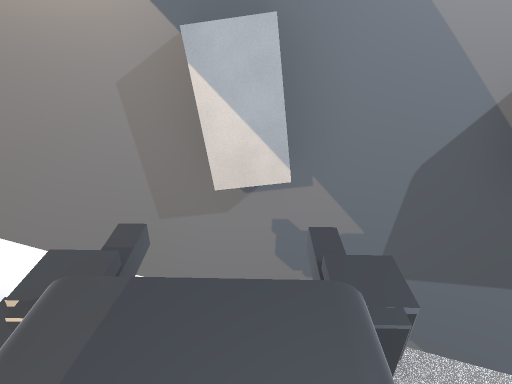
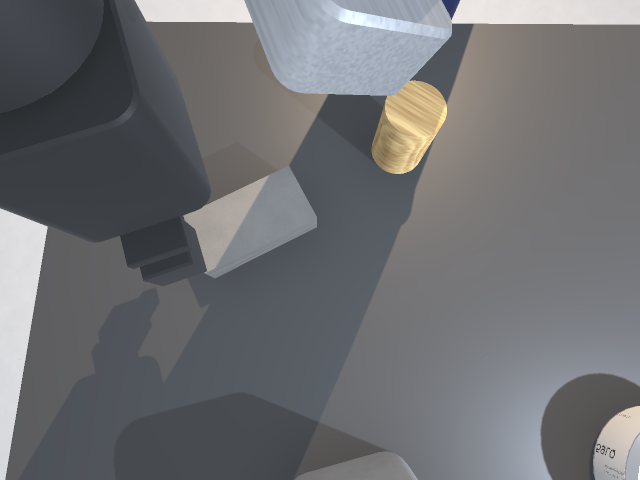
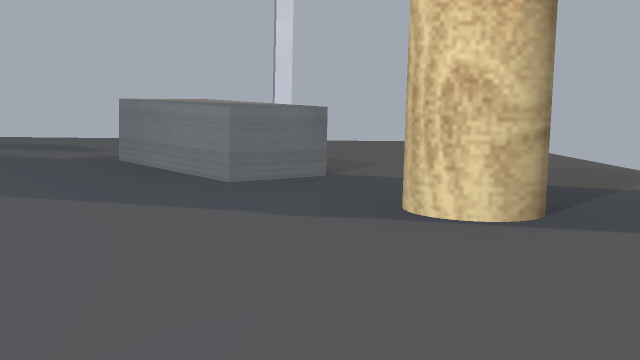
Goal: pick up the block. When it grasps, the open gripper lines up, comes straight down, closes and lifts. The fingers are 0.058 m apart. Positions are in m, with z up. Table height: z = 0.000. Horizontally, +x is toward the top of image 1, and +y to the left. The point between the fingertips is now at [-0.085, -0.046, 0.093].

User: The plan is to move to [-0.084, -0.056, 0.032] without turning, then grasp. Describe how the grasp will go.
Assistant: The fingers miss it, and close on air.

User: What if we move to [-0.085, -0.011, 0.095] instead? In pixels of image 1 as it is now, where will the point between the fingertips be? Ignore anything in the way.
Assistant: [129, 238]

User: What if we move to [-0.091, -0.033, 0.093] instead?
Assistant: [193, 248]

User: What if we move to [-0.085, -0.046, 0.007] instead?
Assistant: [240, 149]

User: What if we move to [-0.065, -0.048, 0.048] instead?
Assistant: [238, 141]
